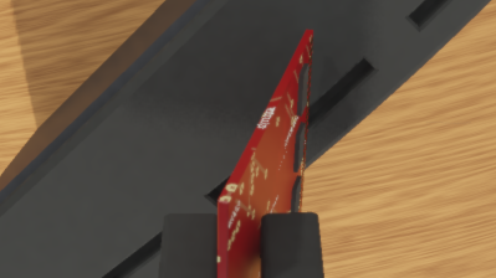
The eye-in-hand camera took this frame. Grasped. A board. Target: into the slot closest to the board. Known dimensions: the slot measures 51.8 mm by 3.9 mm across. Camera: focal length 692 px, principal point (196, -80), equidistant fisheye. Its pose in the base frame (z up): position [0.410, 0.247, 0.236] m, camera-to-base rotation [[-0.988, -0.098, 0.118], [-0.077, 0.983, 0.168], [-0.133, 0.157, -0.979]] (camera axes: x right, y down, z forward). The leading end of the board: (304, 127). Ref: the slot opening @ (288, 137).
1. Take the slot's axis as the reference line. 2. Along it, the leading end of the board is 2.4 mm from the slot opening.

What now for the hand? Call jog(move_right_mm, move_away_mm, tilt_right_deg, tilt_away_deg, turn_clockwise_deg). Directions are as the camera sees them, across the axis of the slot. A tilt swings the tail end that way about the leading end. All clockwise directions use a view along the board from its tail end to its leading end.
jog(-3.7, 3.7, 12, -4, 43)
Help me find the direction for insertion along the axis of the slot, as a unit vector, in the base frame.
[0.00, 0.00, -1.00]
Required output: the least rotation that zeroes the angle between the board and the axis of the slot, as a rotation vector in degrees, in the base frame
[6, -11, 0]
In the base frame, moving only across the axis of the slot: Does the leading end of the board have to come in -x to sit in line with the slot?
No
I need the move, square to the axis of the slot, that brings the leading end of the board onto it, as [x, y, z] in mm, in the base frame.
[3.2, 4.1, 0.0]
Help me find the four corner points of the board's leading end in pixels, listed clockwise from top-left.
(306, 31), (313, 31), (301, 210), (295, 209)
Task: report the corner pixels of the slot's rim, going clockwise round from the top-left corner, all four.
(206, 195), (364, 58), (375, 70), (218, 205)
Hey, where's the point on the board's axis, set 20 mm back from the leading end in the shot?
(285, 175)
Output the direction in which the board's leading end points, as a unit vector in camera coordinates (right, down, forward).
[0.33, -0.23, 0.91]
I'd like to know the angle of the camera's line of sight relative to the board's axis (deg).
32
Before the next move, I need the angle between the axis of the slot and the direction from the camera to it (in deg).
27
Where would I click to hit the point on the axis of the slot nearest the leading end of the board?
(288, 141)
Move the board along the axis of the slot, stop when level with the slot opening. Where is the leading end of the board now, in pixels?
(304, 123)
